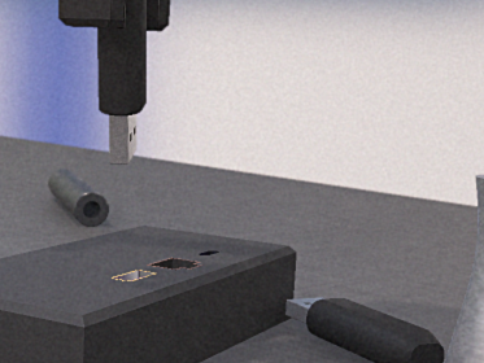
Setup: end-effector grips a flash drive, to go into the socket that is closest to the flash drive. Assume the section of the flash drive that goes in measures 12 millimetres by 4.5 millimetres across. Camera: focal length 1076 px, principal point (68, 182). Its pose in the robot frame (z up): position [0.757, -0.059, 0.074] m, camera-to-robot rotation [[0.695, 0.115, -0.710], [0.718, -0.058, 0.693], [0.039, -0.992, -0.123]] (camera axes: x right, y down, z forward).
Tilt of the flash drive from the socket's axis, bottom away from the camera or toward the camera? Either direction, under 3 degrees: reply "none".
Away

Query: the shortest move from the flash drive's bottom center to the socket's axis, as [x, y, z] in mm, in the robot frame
[4.6, 0.8, 0.0]

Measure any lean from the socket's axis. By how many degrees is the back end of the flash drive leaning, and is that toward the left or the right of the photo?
2.9°, toward the left.

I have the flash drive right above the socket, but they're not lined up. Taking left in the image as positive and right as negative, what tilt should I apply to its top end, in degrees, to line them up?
-2.9°

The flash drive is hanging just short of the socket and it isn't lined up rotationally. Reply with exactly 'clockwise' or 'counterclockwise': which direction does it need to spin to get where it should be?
clockwise

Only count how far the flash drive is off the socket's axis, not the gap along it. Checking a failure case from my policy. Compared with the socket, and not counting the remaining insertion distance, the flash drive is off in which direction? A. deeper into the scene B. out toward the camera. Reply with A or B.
A

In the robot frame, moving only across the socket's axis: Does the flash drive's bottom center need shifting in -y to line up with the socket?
No

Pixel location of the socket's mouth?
(134, 275)

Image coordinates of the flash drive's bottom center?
(123, 156)

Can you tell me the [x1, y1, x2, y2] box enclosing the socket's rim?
[112, 270, 155, 281]

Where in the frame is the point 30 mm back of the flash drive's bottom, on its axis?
(122, 31)

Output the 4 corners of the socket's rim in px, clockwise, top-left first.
(112, 278), (138, 270), (155, 273), (129, 281)

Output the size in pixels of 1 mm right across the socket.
4.2

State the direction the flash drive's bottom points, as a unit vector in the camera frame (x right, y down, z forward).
[0.03, 0.94, 0.33]

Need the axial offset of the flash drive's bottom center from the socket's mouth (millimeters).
28 mm

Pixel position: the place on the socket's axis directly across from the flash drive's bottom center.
(139, 158)
